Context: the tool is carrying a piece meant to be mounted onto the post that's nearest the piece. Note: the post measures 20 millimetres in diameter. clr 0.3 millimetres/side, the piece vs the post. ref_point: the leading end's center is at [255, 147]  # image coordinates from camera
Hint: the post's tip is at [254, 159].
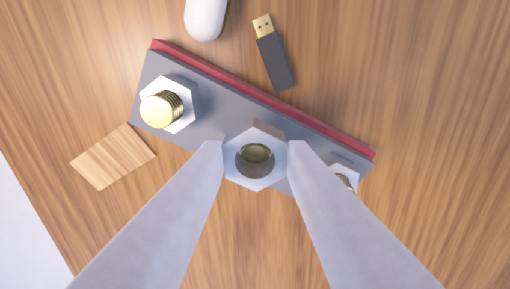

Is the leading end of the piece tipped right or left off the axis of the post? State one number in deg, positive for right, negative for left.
-2

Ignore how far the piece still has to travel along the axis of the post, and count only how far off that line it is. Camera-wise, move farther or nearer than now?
Farther

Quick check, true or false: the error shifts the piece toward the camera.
True
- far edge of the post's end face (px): [253, 172]
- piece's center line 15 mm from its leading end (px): [255, 159]
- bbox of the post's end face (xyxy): [239, 145, 269, 172]
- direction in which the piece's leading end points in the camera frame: [0.02, -0.40, 0.92]
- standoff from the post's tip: 2 mm
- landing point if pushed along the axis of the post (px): [255, 146]
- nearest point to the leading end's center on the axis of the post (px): [254, 160]
